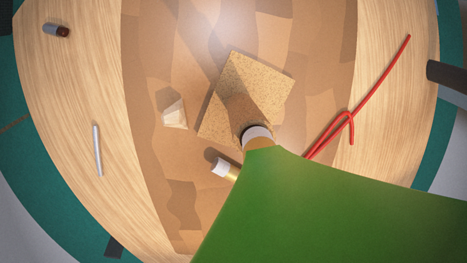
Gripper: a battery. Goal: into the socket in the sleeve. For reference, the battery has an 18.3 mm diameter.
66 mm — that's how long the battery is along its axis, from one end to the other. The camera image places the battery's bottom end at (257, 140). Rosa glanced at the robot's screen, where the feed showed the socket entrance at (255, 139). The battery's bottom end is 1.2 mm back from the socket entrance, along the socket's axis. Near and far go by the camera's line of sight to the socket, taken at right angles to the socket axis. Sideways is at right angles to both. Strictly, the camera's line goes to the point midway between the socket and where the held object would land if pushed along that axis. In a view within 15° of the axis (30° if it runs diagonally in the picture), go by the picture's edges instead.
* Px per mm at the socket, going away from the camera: 1.4
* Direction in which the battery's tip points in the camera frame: [0.00, -0.35, 0.94]
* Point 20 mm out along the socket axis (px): (262, 157)
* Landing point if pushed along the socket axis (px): (256, 139)
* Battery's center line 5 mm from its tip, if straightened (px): (258, 144)
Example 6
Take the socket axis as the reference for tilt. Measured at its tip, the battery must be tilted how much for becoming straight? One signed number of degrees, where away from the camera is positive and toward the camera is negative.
-6°
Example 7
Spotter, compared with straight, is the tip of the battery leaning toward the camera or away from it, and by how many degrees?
Away from the camera, 6°
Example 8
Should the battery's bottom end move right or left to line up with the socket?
Left
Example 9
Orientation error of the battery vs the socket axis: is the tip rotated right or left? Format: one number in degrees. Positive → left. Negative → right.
-4
